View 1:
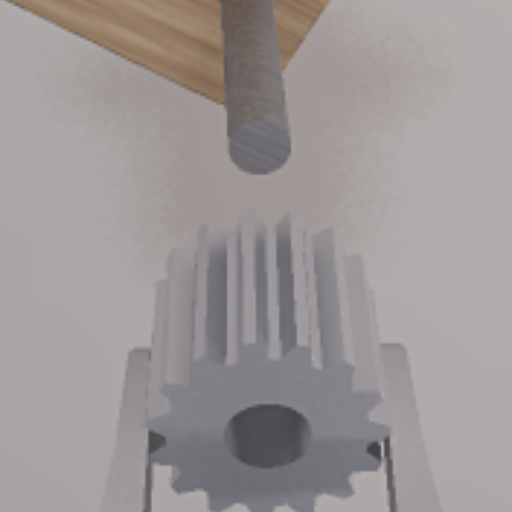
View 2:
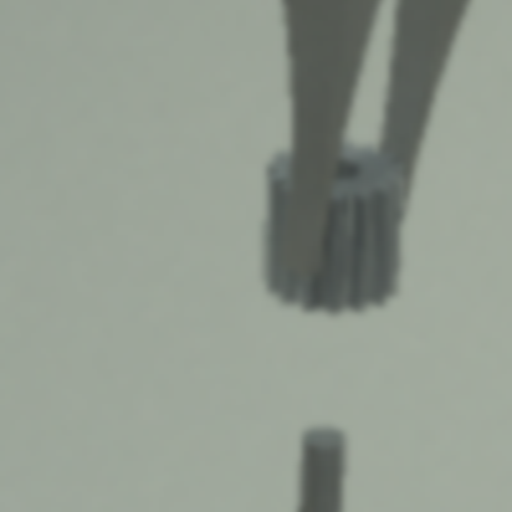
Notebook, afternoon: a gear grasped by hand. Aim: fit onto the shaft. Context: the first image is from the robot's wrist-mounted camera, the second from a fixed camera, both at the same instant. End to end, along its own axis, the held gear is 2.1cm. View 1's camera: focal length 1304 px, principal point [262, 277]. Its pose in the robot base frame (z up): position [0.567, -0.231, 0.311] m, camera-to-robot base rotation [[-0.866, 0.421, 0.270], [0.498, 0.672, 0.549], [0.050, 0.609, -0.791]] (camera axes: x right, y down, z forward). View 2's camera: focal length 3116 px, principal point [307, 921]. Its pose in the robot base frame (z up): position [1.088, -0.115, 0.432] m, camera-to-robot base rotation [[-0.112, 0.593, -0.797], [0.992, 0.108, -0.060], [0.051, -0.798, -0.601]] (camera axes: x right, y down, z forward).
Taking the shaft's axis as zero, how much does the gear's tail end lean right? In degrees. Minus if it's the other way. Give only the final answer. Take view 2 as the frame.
-1
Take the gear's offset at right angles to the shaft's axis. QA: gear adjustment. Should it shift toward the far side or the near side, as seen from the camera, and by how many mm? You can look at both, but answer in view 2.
Far side, 1 mm
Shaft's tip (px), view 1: [259, 148]
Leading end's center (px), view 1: [264, 298]
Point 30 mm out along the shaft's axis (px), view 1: [273, 299]
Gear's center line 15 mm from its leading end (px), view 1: [266, 394]
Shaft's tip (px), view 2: [324, 437]
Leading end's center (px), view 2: [331, 283]
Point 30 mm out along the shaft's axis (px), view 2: [334, 278]
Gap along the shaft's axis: 29 mm
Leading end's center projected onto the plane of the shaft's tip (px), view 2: [322, 439]
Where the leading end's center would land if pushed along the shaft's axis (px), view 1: [252, 150]
